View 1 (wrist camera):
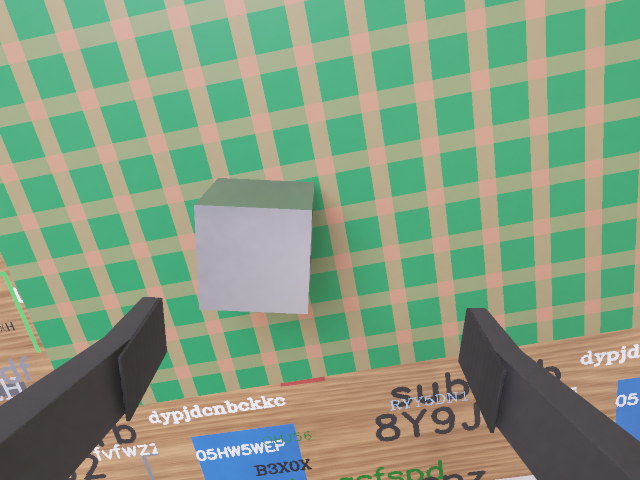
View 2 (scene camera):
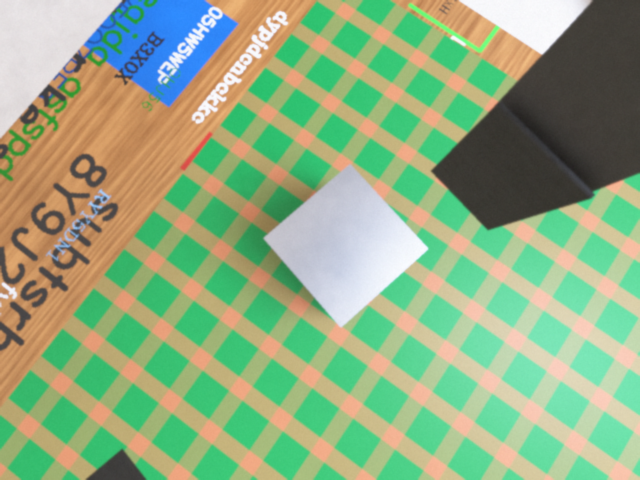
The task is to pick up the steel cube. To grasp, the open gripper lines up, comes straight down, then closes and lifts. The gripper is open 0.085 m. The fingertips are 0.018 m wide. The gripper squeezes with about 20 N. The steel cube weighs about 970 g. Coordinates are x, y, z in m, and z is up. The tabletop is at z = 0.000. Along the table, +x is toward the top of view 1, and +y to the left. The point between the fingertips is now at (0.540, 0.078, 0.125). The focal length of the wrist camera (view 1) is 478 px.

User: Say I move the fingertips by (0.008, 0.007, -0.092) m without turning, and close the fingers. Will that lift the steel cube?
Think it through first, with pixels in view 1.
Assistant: Open fingertips: (210, 207) and (394, 213)
Their height above the table: 0.033 m
Way in: a finger hits the steel cube at (201, 237).
Answer: No.

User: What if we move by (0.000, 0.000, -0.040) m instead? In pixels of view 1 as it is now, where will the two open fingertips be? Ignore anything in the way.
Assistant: (198, 268) and (431, 275)

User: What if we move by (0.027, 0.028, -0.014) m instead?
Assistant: (72, 218) and (361, 228)

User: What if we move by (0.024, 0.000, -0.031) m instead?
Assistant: (185, 212) and (444, 221)

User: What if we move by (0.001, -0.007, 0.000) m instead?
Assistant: (189, 323) and (486, 333)

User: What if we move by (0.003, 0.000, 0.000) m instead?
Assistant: (163, 314) and (463, 324)

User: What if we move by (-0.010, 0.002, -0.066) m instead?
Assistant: (212, 263) and (413, 270)
